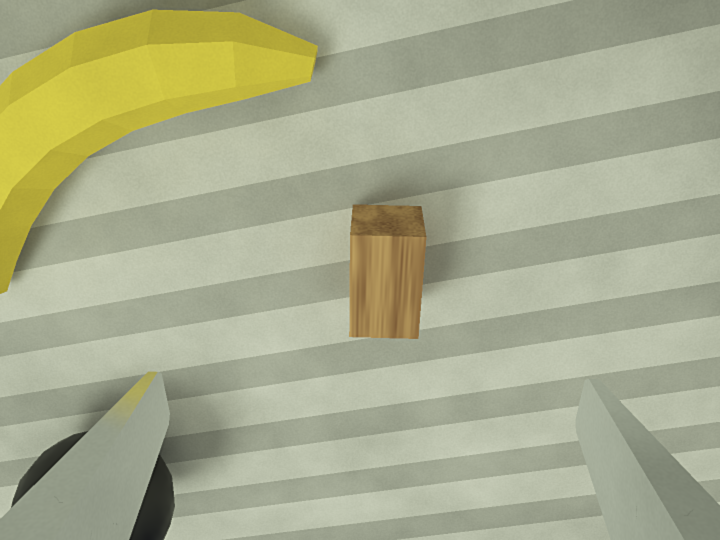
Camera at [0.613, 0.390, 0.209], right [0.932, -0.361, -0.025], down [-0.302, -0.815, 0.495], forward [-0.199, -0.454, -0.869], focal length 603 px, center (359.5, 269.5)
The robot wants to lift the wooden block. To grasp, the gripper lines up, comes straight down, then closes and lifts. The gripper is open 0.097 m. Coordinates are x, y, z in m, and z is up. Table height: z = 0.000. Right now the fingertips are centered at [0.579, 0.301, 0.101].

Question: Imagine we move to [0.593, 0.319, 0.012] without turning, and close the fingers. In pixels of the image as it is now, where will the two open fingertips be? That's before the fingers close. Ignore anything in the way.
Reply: [254, 171] and [535, 173]

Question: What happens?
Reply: The fingers miss it, and close on air.
